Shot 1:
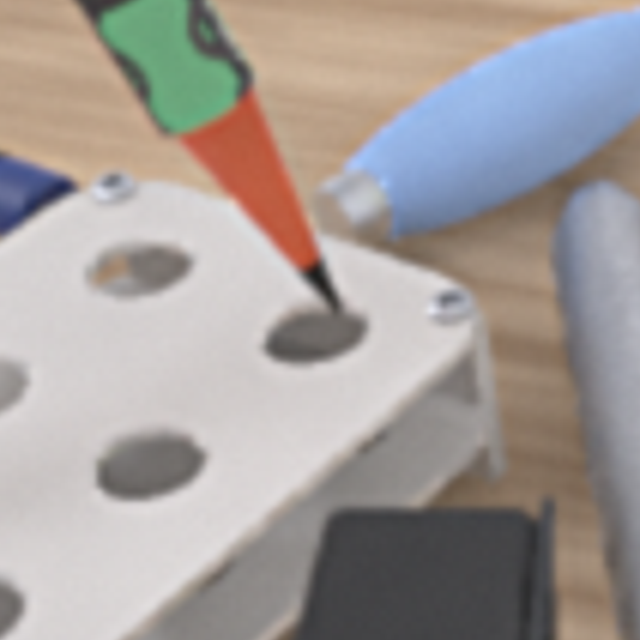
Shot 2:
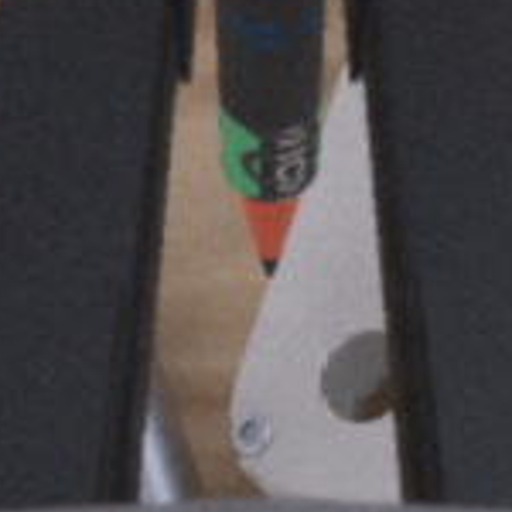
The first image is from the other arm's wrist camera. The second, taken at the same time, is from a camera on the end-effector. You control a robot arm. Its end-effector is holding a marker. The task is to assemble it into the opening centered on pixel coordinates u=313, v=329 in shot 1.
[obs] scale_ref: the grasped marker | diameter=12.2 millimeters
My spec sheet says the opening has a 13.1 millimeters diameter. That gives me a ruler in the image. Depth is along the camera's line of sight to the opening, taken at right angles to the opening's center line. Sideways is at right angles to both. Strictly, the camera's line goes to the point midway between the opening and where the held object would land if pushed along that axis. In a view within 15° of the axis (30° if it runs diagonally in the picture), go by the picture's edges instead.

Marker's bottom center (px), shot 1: x=338, y=309
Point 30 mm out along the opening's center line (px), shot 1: x=268, y=112
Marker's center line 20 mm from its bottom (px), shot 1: x=246, y=164
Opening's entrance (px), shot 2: x=363, y=372
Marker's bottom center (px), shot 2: x=270, y=273
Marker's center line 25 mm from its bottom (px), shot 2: x=270, y=173
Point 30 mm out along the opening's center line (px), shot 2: x=280, y=267
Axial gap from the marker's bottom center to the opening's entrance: 11 mm
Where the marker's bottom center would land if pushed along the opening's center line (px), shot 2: x=300, y=311
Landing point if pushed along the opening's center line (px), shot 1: x=353, y=388

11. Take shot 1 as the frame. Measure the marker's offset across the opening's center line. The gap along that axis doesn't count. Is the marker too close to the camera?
Yes.

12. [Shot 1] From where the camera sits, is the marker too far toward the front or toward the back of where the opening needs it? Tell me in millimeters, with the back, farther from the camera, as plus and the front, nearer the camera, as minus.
-13 mm

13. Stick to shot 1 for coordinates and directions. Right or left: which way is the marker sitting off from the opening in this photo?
right

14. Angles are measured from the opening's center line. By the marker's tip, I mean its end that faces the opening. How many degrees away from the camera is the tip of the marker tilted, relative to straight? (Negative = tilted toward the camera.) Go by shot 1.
-10°

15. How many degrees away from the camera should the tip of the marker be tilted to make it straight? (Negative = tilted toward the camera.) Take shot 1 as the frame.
10°

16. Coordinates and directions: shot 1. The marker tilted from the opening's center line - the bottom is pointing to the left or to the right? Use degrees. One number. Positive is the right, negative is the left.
20

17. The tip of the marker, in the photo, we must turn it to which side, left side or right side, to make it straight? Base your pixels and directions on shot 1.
left

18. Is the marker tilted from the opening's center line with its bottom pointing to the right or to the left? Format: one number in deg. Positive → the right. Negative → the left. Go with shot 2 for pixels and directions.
-18

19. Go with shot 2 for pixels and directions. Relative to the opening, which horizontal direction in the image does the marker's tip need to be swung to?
Right
